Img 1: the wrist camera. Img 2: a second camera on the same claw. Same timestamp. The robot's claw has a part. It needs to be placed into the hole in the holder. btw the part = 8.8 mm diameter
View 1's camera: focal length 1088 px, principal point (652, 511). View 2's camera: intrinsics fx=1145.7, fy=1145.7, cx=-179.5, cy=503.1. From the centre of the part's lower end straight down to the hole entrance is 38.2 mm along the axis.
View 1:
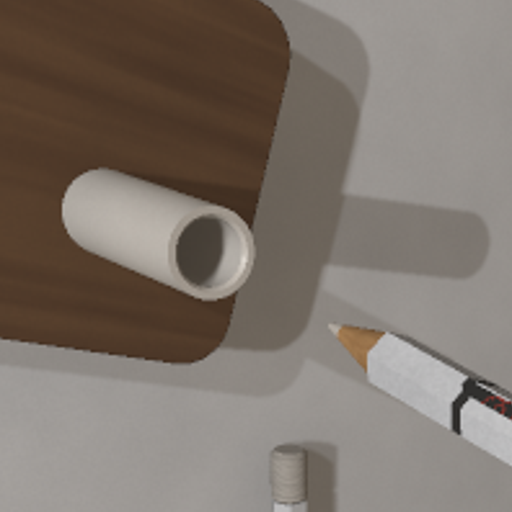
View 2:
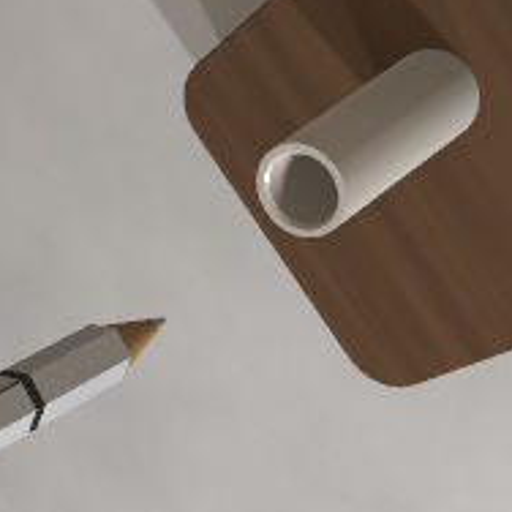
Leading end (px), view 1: (330, 325)
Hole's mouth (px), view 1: (212, 253)
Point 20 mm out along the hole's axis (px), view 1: (282, 280)
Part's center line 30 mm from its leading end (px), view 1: (476, 409)
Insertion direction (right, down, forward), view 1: [-0.77, -0.34, 0.54]
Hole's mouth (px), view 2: (300, 191)
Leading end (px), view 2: (163, 320)
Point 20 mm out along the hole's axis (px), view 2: (218, 250)
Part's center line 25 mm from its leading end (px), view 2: (42, 386)
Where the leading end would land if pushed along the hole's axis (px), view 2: (327, 199)
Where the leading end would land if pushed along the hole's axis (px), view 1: (189, 268)
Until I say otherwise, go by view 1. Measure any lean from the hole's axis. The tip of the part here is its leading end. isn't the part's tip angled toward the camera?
yes
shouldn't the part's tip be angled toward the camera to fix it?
no
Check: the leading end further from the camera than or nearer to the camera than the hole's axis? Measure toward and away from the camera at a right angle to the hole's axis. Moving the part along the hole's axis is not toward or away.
Nearer
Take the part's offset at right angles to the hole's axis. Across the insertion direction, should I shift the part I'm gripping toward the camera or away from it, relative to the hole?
I should shift it away from the camera.
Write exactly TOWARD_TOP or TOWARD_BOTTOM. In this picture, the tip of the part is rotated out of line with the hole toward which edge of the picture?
TOWARD_TOP
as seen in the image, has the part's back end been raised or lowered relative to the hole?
it's been lowered.
